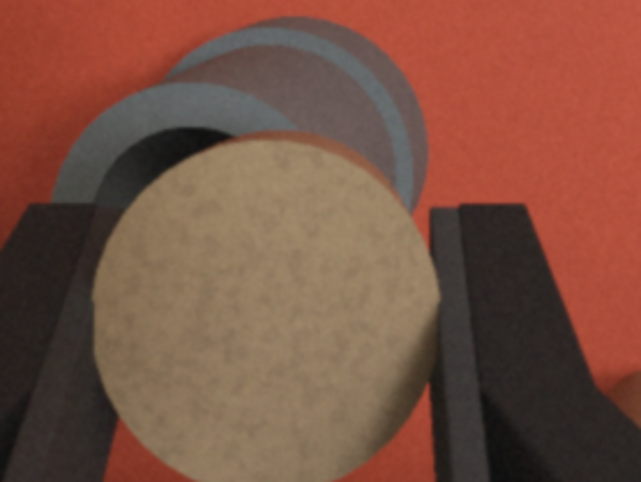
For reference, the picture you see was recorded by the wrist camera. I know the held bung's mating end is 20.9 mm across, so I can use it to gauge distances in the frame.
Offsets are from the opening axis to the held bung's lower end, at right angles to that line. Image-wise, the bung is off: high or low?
High
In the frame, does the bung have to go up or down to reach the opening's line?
It has to go down in the frame.
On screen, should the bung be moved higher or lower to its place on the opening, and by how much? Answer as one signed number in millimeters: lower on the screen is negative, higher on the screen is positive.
-3.9 mm
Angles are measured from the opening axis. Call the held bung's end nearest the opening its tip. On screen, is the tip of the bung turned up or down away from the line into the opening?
down
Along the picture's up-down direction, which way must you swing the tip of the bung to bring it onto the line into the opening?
Upward
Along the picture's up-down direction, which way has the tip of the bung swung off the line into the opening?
Downward
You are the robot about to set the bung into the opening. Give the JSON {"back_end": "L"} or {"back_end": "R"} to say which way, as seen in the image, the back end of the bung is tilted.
{"back_end": "R"}
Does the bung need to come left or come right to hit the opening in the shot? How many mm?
Left, 12.7 mm
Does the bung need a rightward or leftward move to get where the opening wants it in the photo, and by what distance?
Leftward, 12.7 mm
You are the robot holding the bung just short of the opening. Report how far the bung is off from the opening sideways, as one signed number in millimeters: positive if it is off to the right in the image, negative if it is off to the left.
+12.7 mm
